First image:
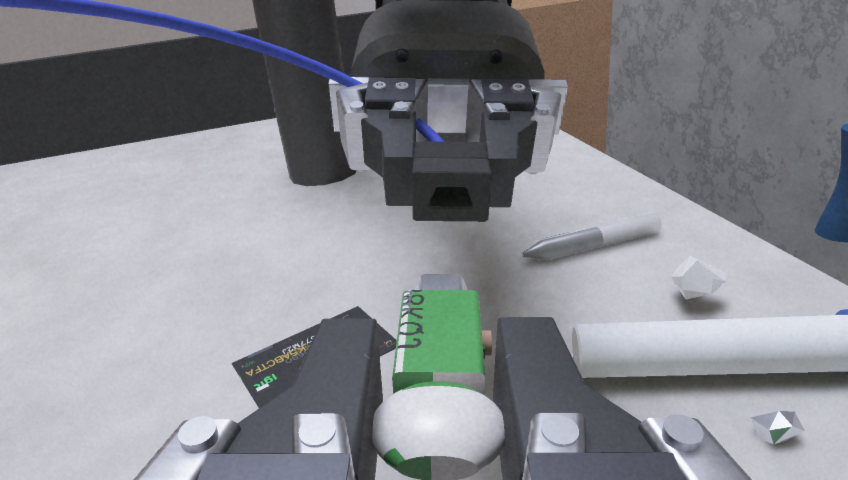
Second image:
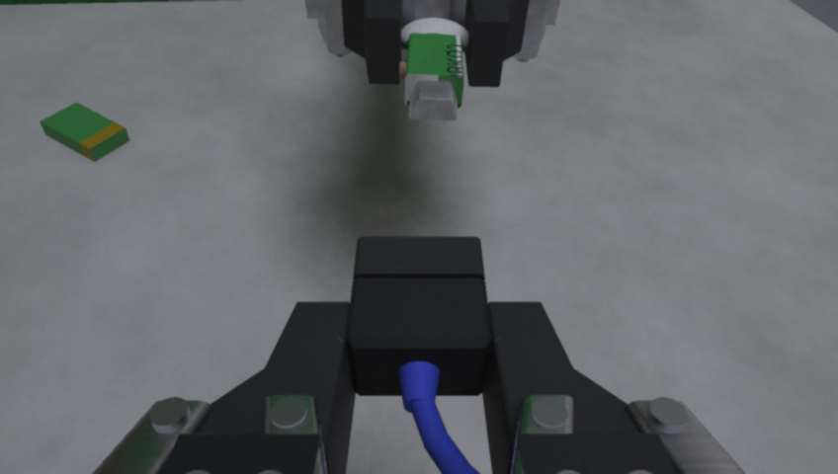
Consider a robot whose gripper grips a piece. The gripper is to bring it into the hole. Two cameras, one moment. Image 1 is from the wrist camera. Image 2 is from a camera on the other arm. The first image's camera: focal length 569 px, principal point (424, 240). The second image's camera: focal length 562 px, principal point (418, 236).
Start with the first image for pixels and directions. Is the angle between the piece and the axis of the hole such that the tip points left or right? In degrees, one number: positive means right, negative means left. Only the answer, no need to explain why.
1.4
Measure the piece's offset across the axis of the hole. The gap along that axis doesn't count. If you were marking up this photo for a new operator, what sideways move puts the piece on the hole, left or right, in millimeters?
Right, 3.4 mm
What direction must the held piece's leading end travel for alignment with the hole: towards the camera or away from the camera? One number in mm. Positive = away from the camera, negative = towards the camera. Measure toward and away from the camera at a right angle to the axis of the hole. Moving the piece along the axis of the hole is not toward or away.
4.8
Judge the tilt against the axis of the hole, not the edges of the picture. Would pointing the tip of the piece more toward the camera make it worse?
No
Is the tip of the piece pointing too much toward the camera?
No
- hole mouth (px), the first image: (451, 197)
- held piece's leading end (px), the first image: (441, 285)
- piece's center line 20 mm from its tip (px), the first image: (439, 347)
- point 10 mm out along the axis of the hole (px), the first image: (452, 214)
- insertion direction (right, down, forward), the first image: [0.01, -0.52, 0.85]
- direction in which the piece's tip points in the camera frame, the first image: [0.04, -0.50, 0.86]
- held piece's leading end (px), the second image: (433, 109)
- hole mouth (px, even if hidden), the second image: (419, 265)
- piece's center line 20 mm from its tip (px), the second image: (434, 69)
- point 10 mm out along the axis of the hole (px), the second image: (419, 230)
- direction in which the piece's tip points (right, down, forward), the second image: [-0.03, 0.71, -0.70]
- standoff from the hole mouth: 49.8 mm
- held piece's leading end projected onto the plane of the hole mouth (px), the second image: (438, 249)
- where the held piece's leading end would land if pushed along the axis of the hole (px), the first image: (438, 183)
